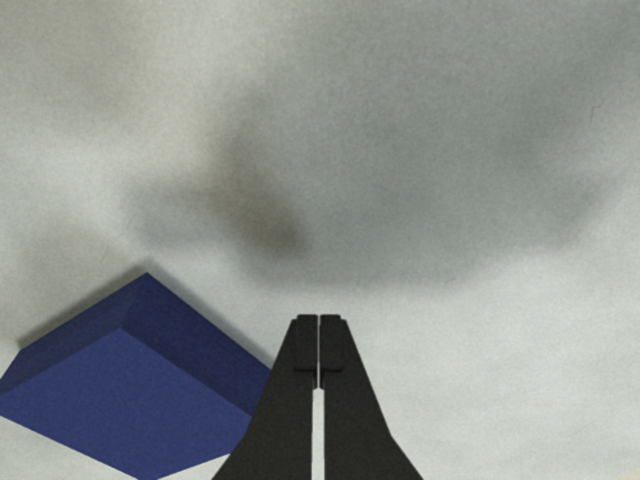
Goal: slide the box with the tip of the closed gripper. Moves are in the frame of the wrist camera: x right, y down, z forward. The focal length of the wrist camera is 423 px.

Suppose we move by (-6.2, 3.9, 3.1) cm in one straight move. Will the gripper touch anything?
Yes

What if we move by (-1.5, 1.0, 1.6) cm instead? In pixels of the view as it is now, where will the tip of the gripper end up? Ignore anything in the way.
(271, 346)

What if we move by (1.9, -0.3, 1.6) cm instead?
(380, 305)

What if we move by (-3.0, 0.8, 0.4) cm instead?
(209, 350)
